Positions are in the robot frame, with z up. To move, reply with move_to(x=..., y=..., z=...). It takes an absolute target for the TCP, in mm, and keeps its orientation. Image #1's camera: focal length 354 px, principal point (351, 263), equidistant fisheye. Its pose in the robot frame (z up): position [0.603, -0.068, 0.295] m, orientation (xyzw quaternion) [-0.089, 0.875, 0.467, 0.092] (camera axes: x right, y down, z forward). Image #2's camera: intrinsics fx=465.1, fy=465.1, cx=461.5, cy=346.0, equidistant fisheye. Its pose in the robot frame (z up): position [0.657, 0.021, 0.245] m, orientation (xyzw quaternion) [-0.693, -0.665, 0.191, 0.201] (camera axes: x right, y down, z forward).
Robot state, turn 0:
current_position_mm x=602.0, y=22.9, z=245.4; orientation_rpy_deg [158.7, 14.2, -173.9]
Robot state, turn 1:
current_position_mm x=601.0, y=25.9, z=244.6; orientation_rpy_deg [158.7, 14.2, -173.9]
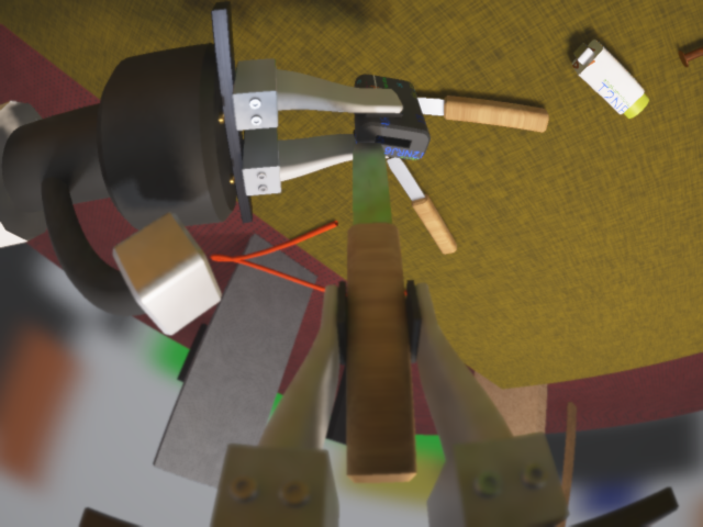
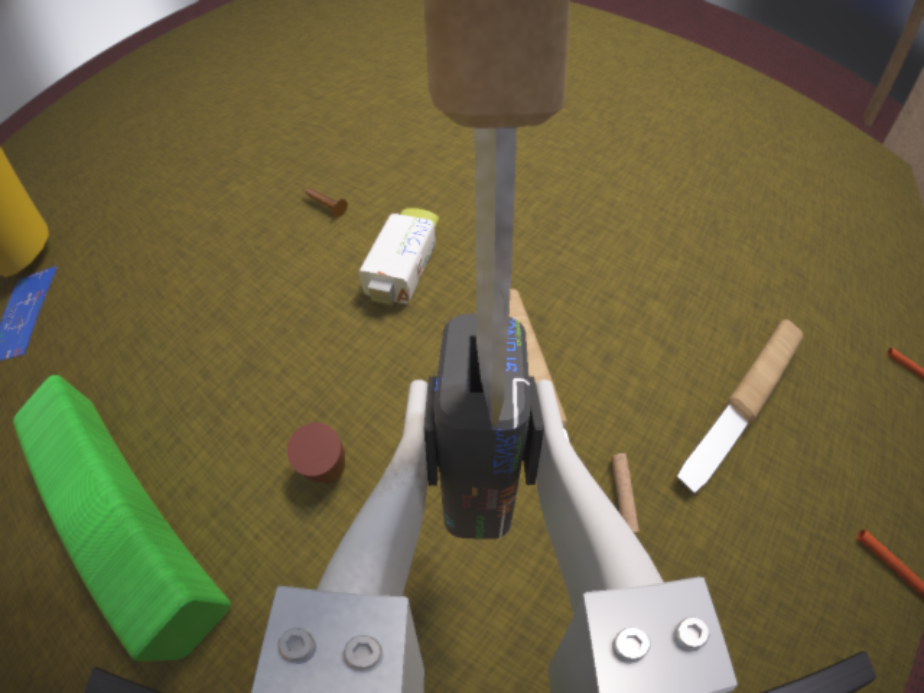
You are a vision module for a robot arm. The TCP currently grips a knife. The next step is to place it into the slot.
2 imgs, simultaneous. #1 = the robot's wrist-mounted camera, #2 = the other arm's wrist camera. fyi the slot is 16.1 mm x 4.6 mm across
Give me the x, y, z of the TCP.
x=601.0, y=25.9, z=244.6
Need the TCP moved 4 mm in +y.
move_to(x=601.0, y=29.9, z=244.6)
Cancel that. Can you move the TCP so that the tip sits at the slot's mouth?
move_to(x=590.4, y=25.0, z=240.3)
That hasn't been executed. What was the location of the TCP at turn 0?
x=602.0, y=22.9, z=245.4
